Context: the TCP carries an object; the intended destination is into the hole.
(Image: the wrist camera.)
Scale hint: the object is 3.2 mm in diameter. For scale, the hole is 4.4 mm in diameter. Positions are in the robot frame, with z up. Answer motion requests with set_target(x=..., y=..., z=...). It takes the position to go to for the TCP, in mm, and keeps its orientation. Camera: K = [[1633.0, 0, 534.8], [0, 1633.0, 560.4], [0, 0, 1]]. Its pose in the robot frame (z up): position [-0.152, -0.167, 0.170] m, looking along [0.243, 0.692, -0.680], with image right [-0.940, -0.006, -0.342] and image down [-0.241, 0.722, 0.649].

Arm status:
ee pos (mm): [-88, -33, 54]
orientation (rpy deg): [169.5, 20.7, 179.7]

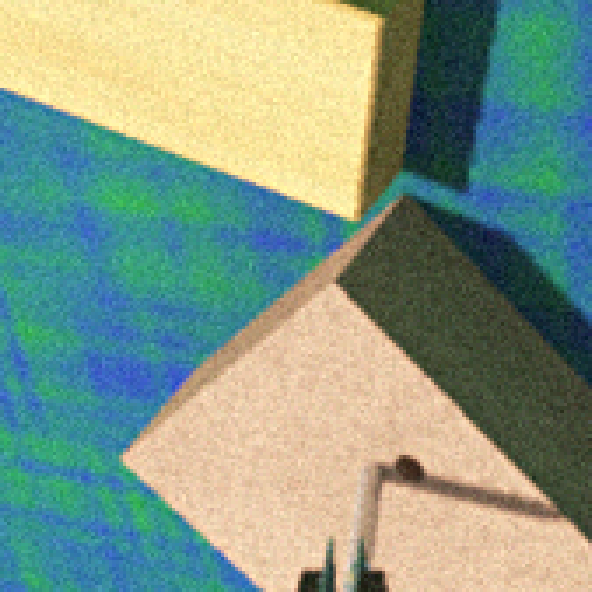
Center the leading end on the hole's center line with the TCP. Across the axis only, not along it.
set_target(x=-93, y=-35, z=54)
